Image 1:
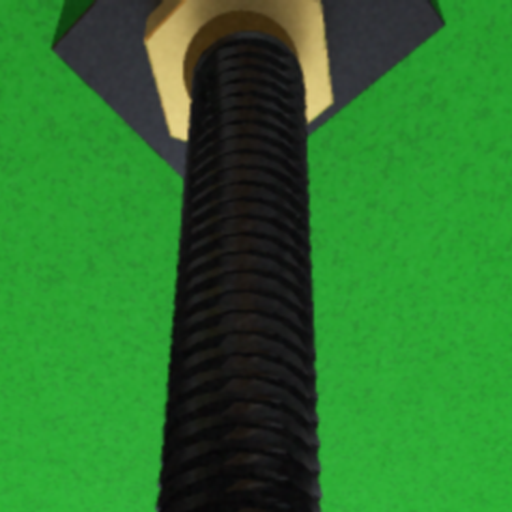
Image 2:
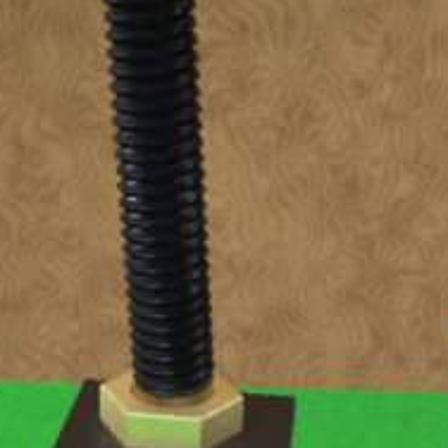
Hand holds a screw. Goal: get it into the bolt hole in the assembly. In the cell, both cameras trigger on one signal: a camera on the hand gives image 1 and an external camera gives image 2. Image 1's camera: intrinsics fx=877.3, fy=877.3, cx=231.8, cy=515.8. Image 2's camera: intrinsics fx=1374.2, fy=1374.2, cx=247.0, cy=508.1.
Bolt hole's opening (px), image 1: (241, 73)
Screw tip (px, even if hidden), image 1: (248, 84)
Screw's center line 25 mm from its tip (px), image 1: (246, 175)
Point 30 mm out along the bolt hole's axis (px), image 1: (242, 164)
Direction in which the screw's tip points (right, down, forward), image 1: [0.02, -0.84, 0.54]
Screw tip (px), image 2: (174, 381)
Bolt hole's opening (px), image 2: (172, 390)
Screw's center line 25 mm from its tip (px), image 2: (168, 283)
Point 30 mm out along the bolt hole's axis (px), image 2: (176, 270)
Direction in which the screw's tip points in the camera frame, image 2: [0.03, 0.85, 0.53]
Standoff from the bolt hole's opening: 2.9 mm
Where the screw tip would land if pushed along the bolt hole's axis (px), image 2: (174, 392)
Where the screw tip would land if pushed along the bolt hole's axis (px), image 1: (248, 76)
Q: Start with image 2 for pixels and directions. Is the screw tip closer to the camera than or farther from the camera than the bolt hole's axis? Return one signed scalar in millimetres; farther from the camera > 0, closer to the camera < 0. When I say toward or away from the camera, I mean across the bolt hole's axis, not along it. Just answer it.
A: -1.3
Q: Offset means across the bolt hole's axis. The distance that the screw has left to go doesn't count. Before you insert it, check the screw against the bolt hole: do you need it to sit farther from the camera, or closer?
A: Farther
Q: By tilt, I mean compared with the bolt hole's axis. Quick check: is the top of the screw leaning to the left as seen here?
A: Yes.
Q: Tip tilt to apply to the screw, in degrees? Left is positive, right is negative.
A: +5°
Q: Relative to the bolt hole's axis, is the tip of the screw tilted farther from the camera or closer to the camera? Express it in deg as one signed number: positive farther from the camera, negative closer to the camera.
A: 3
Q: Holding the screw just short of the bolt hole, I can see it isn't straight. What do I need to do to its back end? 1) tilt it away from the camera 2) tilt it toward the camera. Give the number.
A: 1
